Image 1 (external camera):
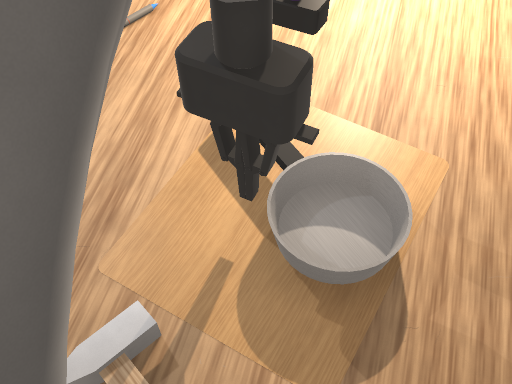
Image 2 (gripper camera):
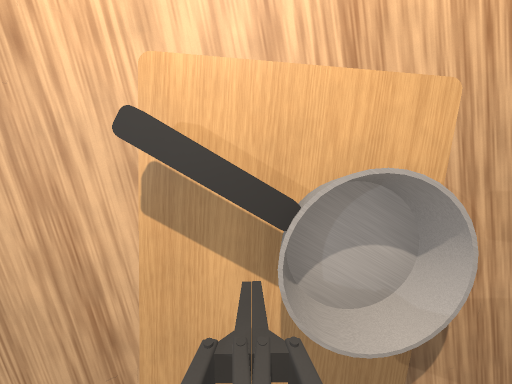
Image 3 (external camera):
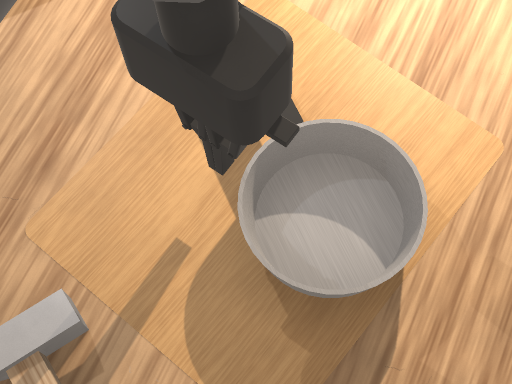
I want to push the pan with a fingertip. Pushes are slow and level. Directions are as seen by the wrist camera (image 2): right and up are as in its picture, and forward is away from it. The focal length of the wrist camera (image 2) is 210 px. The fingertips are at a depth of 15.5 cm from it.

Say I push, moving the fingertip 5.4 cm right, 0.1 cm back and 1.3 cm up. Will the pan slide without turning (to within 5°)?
Yes.

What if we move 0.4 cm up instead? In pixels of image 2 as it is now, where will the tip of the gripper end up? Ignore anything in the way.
(251, 285)

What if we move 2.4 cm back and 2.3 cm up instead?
(250, 271)
